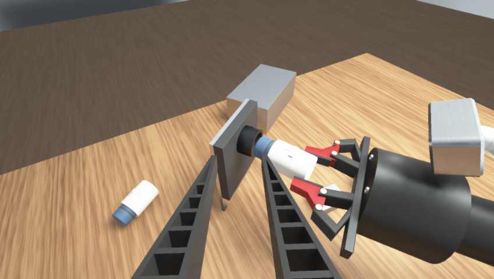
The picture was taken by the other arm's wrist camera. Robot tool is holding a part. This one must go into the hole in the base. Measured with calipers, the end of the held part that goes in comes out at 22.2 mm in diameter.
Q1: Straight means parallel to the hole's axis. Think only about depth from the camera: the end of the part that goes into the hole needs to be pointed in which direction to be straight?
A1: Toward the camera

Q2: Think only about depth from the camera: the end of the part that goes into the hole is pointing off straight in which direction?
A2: Away from the camera

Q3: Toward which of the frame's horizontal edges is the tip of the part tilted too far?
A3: Toward the top edge

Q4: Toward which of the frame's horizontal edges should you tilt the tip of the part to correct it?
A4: Toward the bottom edge

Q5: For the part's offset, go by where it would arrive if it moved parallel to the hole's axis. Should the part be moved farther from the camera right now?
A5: Yes

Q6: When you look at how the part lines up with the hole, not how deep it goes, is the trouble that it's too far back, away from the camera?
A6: No
